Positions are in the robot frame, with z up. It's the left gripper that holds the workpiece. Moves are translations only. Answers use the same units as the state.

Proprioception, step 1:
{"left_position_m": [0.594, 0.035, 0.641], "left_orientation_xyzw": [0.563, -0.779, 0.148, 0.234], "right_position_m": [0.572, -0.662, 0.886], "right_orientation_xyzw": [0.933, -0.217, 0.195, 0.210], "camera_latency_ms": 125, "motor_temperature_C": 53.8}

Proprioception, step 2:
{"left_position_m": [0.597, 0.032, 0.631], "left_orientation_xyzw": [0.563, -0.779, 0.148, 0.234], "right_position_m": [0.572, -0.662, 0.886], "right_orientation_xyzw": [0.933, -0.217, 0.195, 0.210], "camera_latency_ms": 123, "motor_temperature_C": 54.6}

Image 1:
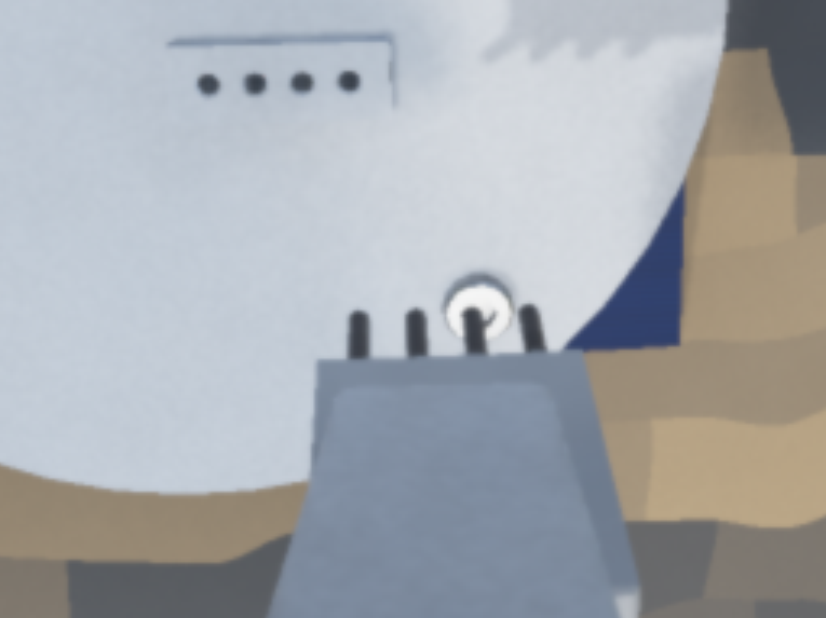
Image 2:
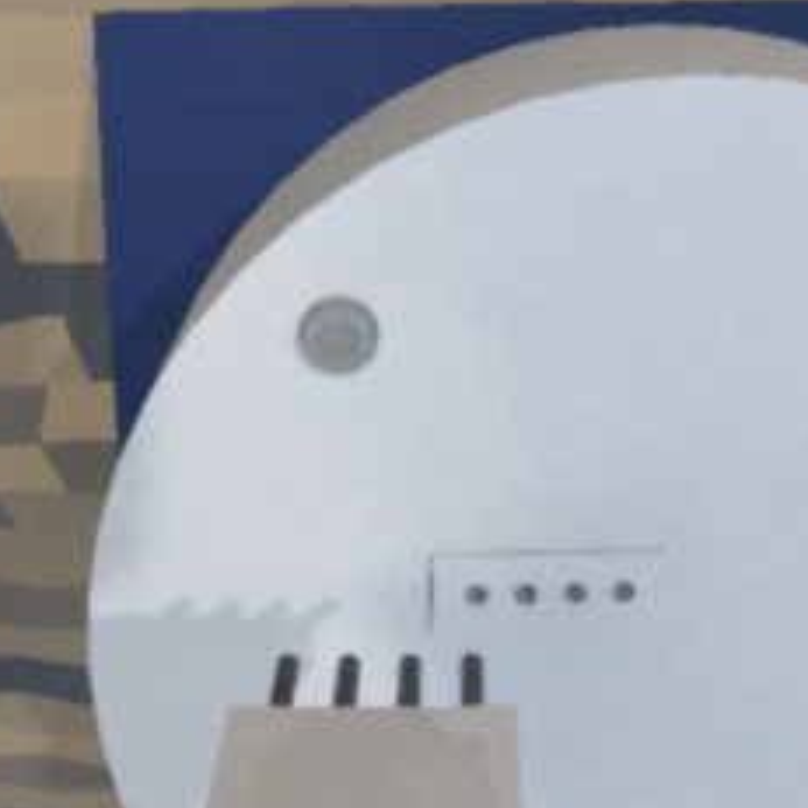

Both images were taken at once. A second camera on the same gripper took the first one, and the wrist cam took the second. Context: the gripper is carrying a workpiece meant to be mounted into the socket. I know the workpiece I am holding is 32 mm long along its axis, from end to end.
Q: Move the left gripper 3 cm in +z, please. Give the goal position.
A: [0.597, 0.032, 0.661]

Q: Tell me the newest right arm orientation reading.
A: [0.933, -0.217, 0.195, 0.210]
